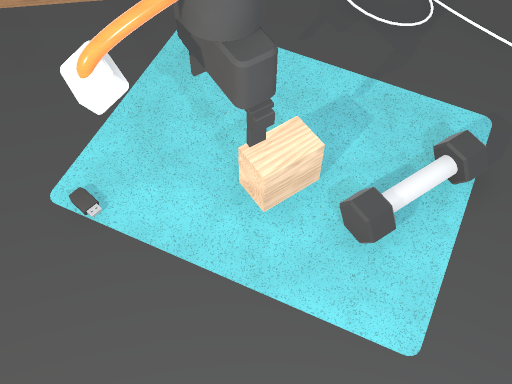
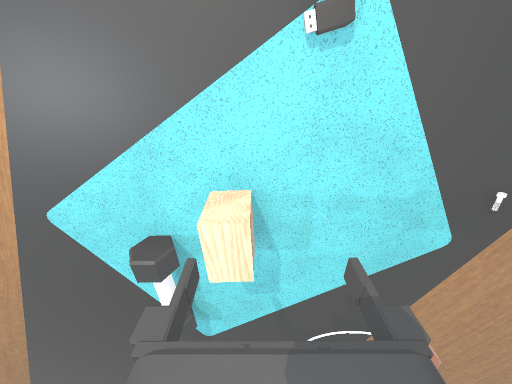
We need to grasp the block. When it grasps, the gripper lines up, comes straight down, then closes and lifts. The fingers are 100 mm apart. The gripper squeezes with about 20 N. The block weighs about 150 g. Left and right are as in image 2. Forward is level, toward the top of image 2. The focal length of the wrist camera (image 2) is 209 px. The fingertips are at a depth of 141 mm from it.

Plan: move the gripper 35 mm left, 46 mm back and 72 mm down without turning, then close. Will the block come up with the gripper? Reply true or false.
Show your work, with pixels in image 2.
Open fingertips: (187, 245) and (279, 245)
Their height above the table: 46 mm
Way in: clear.
The fingers overlap it by 19 mm from their tips.
Width at the pads: 48 mm
Once gripped, the pads press on it head-on.
Weight: about 150 g
Center of mass: (231, 234), 5 mm horizontally from the middle of where it's gripped
The pads can hold that.
Answer: true

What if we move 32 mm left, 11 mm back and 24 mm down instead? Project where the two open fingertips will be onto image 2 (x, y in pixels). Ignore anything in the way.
(167, 254) and (291, 254)

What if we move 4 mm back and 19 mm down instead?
(204, 251) and (335, 251)

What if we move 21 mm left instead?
(167, 268) and (315, 267)

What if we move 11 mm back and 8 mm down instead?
(202, 270) and (338, 269)

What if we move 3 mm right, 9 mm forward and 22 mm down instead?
(207, 236) and (340, 235)

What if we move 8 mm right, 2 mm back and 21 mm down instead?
(215, 248) and (344, 247)

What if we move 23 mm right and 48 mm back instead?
(235, 311) and (363, 311)
